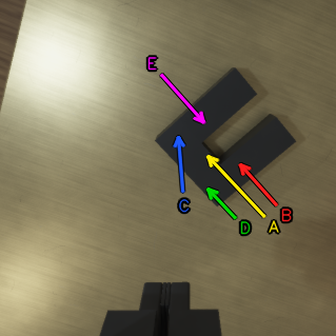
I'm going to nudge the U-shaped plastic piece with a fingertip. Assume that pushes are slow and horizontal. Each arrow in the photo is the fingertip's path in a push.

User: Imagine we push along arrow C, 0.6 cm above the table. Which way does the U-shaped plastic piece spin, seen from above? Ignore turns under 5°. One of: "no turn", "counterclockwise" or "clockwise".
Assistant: clockwise

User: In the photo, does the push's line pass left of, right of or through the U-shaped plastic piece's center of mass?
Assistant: Left of it

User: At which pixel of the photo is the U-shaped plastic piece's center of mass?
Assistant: (221, 141)

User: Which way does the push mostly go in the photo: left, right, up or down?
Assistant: up

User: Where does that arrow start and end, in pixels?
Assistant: From (182, 191) to (178, 137)
